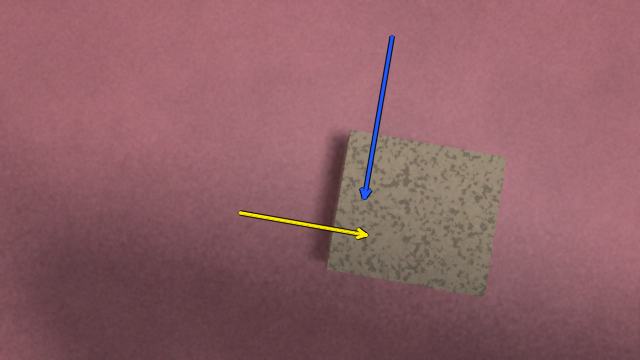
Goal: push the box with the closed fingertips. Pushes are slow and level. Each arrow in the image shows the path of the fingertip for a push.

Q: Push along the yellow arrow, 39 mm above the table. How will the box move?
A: It slides, and turns counterclockwise by about 20° (seen from above).
